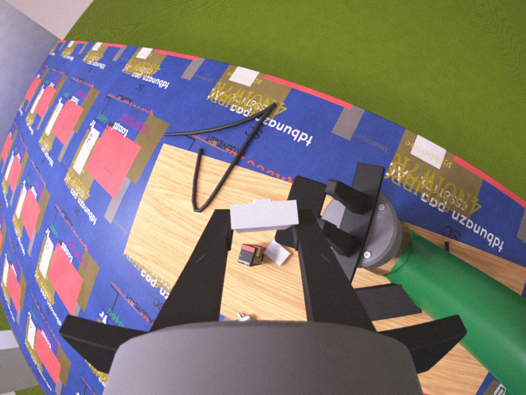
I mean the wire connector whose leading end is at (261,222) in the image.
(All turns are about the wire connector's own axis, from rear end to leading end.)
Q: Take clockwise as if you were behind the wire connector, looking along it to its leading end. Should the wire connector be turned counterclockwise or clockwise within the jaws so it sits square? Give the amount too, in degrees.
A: clockwise, 5°
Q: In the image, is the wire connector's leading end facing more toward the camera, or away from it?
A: away
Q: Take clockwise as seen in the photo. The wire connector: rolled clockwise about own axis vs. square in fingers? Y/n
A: no
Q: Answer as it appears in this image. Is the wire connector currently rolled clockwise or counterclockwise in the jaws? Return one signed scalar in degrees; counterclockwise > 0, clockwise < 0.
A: 5
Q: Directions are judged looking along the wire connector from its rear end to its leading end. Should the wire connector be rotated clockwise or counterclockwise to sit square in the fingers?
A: clockwise
